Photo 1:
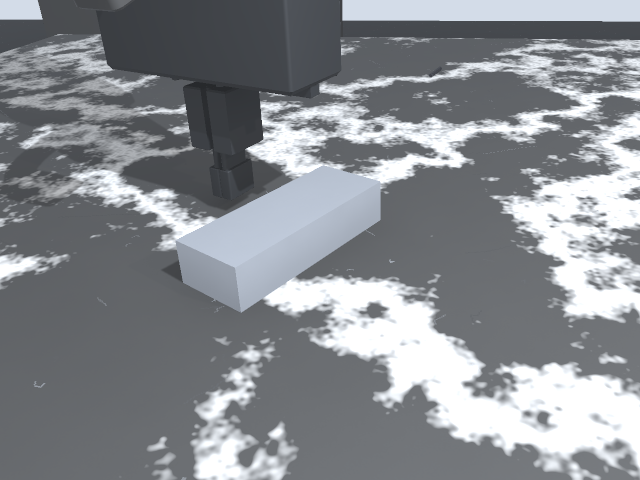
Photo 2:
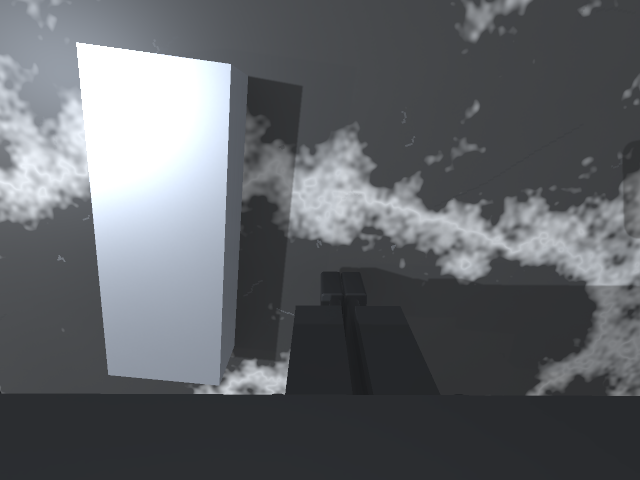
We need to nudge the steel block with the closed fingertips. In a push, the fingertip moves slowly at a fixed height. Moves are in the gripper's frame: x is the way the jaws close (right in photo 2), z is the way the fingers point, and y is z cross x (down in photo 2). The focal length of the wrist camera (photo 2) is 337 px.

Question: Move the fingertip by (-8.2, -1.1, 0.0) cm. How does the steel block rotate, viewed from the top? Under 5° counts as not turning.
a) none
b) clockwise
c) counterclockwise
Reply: b
